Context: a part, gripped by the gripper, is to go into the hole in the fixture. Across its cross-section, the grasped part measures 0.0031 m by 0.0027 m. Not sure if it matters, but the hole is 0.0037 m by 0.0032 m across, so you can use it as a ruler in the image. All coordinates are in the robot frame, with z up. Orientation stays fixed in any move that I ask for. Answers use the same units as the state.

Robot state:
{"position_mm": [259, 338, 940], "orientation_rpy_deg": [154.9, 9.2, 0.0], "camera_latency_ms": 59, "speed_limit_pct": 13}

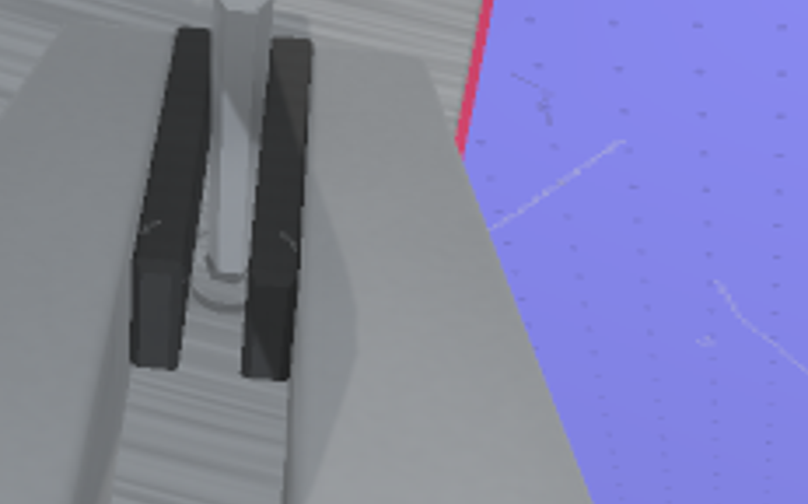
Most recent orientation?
[154.9, 9.2, 0.0]
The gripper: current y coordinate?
338 mm
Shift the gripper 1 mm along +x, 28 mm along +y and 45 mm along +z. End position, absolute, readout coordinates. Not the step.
[260, 366, 985]
